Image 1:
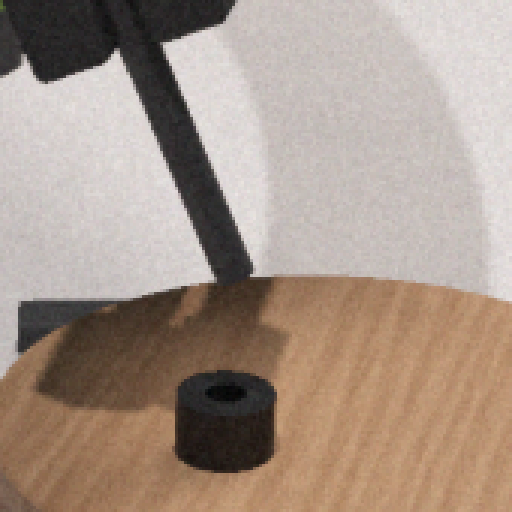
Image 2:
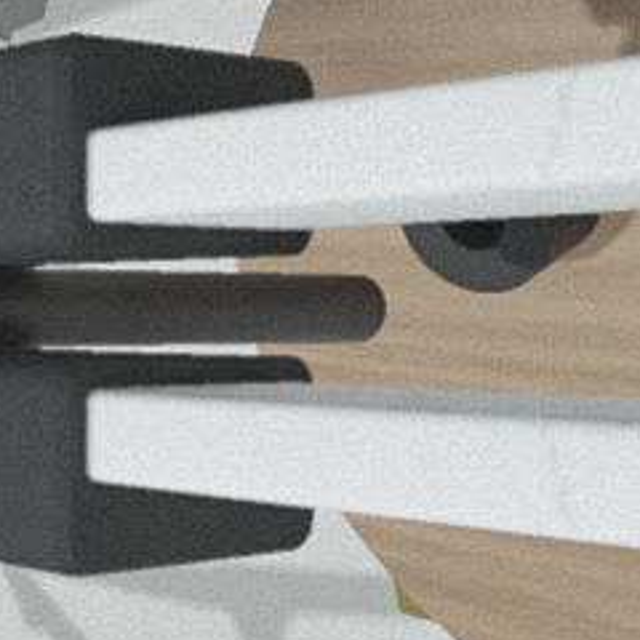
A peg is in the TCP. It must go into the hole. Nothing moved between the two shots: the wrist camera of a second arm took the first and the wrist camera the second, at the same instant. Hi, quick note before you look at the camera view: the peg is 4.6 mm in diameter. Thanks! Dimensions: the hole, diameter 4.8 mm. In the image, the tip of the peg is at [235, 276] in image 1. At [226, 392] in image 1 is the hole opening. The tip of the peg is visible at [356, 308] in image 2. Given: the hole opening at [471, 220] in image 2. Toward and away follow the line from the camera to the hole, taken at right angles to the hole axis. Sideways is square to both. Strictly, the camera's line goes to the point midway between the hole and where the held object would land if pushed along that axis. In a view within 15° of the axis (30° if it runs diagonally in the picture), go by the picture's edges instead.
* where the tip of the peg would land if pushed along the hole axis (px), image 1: [231, 392]
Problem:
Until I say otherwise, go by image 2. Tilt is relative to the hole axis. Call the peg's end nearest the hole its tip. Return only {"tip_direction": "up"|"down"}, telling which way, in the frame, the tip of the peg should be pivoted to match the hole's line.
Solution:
{"tip_direction": "up"}
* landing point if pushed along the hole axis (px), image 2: [473, 227]
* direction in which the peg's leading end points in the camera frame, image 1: [0.35, 0.91, 0.23]
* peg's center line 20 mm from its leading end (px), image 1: [169, 117]
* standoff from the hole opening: 14 mm
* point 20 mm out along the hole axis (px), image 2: [303, 335]
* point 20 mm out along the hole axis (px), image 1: [232, 230]
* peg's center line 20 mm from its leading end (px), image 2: [144, 307]
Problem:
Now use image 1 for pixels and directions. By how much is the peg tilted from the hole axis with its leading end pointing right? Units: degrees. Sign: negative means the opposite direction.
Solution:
24
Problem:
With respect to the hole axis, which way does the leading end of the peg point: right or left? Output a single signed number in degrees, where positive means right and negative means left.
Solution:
24
